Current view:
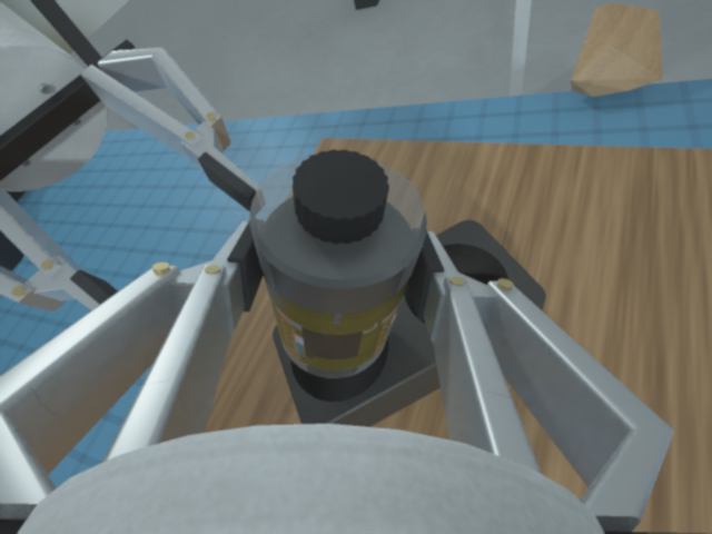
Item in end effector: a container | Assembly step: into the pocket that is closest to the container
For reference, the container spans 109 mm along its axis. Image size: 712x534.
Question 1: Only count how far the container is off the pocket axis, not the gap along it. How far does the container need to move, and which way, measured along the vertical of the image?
5.0 mm toward the bottom

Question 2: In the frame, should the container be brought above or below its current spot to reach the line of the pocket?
Below

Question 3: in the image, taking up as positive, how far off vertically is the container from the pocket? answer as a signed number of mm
+5.0 mm

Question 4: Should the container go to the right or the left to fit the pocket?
It should go to the left.

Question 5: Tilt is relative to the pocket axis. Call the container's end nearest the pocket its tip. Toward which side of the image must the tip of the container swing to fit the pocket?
Right

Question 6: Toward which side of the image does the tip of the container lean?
Left

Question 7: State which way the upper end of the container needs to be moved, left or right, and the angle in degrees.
Left, 19.7 degrees
